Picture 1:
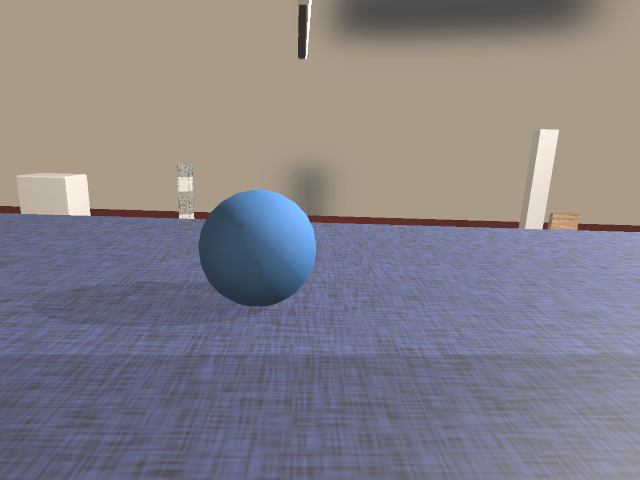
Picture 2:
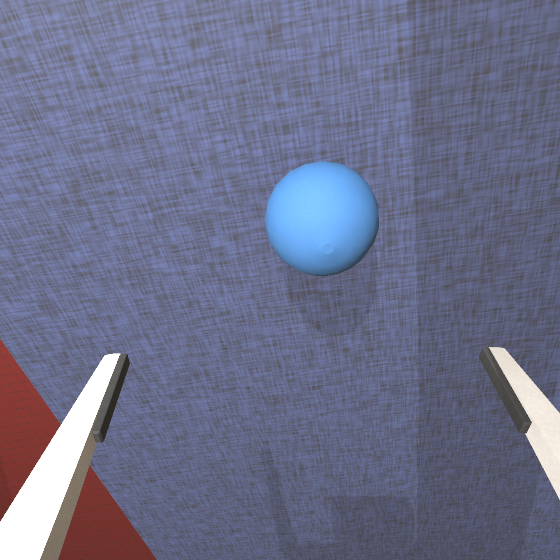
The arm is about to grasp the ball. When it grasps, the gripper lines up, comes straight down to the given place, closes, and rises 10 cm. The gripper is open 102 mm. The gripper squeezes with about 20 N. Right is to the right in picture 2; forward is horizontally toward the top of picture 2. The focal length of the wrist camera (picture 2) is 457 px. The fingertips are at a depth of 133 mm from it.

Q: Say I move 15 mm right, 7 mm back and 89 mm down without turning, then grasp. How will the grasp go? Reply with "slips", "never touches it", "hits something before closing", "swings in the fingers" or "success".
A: success

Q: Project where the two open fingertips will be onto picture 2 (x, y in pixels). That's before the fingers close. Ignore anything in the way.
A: (211, 228) and (434, 226)

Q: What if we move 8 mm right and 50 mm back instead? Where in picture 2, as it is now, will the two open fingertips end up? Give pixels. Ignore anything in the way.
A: (180, 460) and (468, 453)
